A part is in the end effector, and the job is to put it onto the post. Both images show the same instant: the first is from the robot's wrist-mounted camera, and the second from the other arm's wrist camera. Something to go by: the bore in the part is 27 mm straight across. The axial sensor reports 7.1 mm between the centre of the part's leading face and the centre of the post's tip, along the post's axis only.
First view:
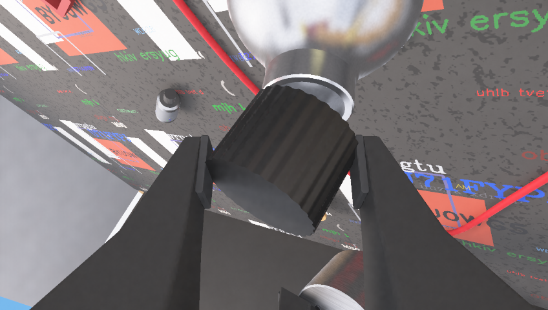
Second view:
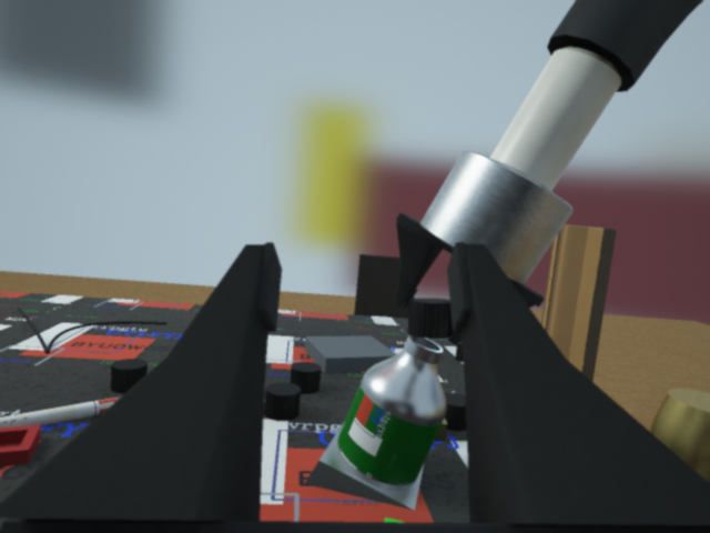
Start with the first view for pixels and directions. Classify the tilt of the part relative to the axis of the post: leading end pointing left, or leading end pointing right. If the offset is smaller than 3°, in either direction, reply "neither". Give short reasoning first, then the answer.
Leading end at [304, 128]
20 mm back along its center line: [265, 187]
If it were straight, that would be at [294, 197]
The difference has a component of 30.2 px left
At about 4.09 px/mm, that's 30.2 / 4.09 = 7.4 mm
Its tail end leans asin(7.4 / 20) = 22° that way, so its leading end points right
Answer: right

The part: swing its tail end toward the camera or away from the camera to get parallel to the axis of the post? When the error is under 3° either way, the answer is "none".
none

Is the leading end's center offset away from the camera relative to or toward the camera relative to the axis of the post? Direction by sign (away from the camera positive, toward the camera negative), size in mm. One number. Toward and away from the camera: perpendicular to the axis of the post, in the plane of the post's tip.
-0.1
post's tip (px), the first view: [306, 106]
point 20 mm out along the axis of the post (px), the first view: [296, 171]
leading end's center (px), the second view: [430, 334]
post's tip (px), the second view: [426, 343]
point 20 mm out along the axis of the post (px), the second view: [437, 317]
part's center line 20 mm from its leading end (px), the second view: [431, 305]
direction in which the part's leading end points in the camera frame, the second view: [-0.01, 1.00, 0.04]
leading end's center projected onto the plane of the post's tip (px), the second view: [426, 343]
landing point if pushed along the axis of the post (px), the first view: [307, 106]

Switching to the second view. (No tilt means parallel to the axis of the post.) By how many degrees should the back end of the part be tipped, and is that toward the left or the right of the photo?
21°, toward the right.
